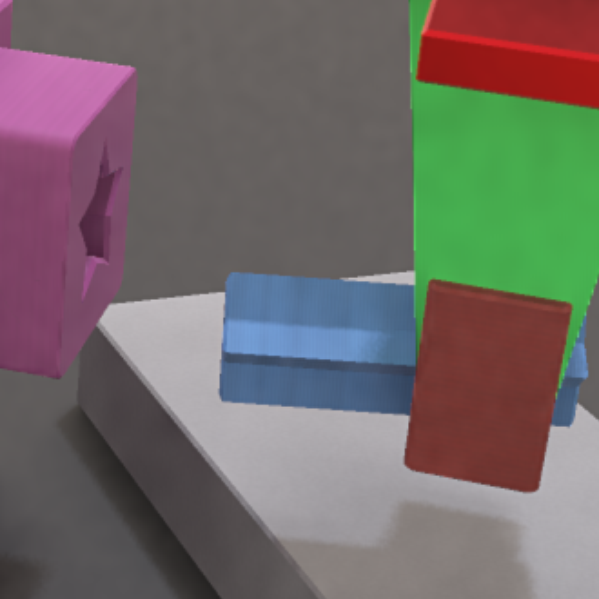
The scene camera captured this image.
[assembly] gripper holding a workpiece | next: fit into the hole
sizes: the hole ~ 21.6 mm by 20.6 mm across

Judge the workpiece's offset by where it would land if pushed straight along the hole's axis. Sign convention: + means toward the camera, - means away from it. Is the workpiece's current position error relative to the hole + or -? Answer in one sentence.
The error is +.

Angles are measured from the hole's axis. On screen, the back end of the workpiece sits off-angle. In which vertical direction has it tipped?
Up

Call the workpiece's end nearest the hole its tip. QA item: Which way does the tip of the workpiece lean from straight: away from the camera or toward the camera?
The tip leans 9° toward the camera.

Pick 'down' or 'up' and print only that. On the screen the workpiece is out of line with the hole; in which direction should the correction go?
up

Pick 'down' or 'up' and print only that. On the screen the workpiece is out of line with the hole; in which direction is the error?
down

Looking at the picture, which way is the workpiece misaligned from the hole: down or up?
Down
